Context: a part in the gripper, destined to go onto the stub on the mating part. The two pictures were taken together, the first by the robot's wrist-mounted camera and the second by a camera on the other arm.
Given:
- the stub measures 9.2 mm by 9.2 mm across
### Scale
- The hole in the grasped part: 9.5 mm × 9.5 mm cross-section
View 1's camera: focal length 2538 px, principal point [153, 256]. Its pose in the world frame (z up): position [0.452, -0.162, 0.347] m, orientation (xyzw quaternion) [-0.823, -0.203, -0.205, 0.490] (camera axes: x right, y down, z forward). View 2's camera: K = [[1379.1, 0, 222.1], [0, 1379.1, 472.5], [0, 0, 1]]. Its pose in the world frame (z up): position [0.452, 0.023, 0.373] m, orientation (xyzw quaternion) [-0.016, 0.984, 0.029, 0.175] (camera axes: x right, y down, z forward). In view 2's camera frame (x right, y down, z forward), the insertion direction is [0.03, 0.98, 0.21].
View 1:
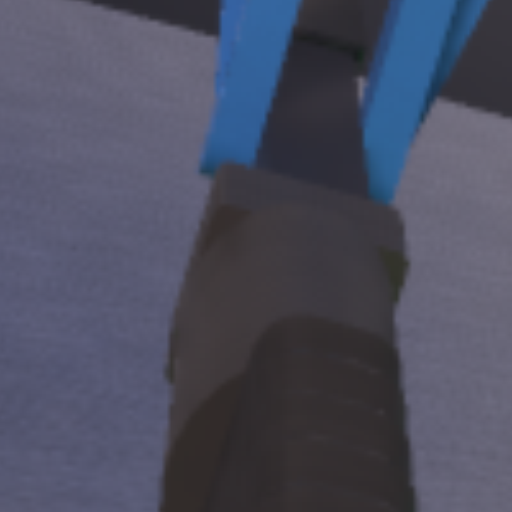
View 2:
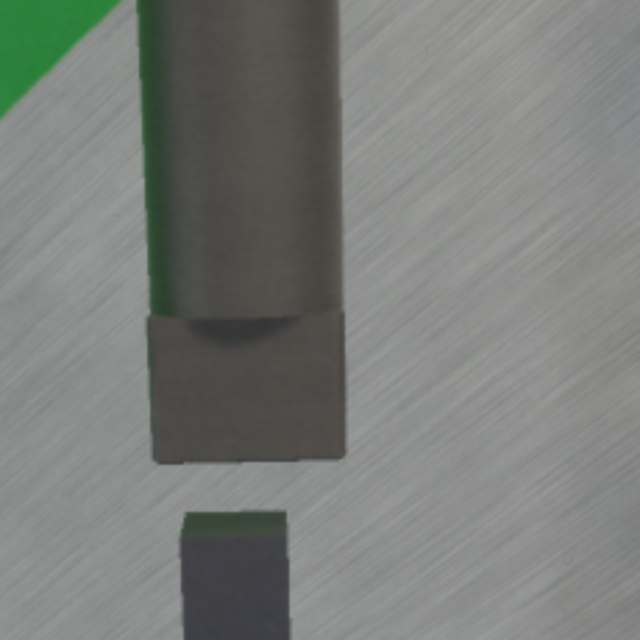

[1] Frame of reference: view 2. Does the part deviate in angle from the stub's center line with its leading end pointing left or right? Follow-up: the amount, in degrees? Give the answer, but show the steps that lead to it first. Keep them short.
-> Leading end at [250, 445]
30 mm back along its center line: [240, 89]
If it were straight, that would be at [240, 89]
The difference has a component of 0.3 px right
At about 12.08 px/mm, that's 0.3 / 12.08 = 0.0 mm
Its tail end leans asin(0.0 / 30) = 0° that way
So: 0°
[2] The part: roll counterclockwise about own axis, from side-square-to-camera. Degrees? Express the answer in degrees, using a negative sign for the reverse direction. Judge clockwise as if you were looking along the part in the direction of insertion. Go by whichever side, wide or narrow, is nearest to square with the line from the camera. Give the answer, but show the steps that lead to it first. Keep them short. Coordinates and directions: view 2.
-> Across its leading end, its midline runs from [159, 447] to [343, 442]
Square to the camera, that would run from [158, 447] to [343, 442]
So it's rolled about 1° clockwise
So: -1
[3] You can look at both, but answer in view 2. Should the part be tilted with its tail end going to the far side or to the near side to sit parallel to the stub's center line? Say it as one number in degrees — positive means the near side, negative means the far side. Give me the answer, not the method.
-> 1
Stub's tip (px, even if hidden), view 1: [305, 243]
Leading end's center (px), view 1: [285, 270]
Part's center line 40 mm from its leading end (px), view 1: [285, 463]
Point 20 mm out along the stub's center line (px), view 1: [307, 323]
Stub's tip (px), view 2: [234, 523]
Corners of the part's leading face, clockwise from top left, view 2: [166, 431], [339, 427], [347, 460], [150, 465]
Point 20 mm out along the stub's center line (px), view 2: [227, 295]
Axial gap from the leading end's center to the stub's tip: 6.9 mm
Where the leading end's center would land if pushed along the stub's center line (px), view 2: [253, 521]
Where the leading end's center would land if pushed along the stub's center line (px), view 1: [285, 244]
